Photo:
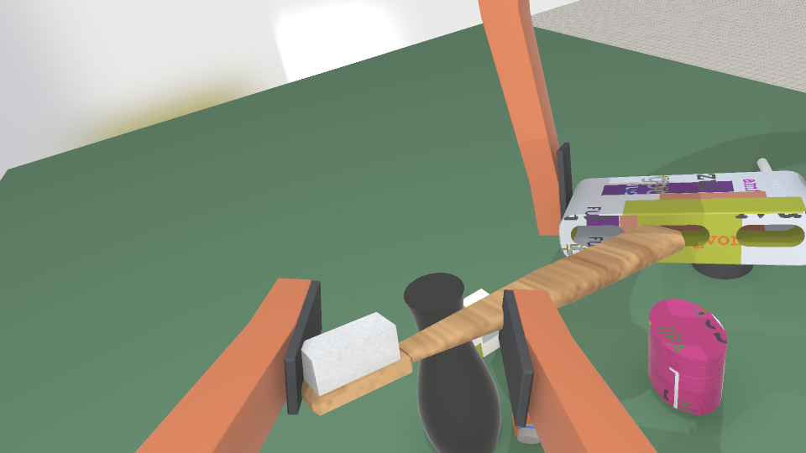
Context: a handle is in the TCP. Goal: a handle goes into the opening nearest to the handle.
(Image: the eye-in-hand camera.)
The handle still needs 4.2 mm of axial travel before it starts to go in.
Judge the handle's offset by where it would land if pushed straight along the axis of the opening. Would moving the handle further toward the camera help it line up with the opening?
No
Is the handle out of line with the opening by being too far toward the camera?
Yes
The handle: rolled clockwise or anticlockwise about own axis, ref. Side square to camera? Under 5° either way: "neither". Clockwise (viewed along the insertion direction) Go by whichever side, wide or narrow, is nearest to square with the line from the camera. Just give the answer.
clockwise
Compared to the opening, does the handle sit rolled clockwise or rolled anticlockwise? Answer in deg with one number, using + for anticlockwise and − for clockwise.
-1
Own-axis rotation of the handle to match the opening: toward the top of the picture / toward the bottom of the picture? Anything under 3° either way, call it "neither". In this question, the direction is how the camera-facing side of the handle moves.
neither
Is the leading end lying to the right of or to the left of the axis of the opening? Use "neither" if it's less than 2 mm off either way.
left
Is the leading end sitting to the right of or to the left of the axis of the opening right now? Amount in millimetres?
3.0 mm left
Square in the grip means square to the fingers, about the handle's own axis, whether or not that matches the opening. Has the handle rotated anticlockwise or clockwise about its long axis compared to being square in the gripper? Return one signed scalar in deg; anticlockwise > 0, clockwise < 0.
16
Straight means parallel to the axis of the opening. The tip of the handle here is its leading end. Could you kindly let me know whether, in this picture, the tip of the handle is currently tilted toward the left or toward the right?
The tip is tilted toward the right.
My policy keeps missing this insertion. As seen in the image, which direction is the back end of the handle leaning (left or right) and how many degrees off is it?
Left, 34 degrees
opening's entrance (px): [678, 235]
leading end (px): [668, 233]
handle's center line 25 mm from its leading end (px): [616, 257]
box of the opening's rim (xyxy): [648, 224, 709, 246]
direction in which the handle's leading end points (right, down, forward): [0.84, -0.28, 0.46]
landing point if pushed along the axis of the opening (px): [668, 228]
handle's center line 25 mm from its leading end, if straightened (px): [666, 270]
